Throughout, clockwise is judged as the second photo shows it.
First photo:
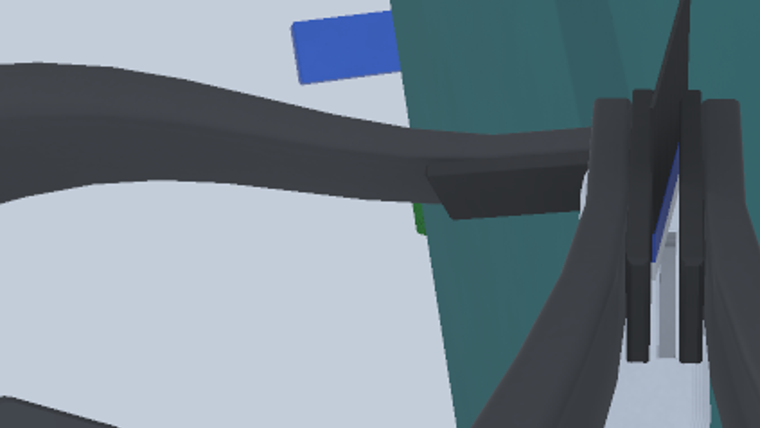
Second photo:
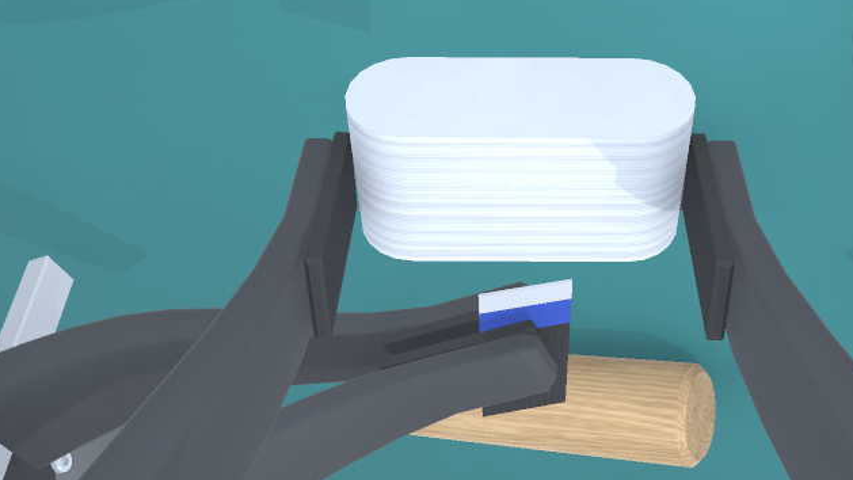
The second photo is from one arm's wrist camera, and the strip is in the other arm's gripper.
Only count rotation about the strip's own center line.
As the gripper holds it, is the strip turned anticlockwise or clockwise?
anticlockwise
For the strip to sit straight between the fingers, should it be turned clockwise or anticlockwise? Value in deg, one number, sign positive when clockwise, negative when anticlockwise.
12.5
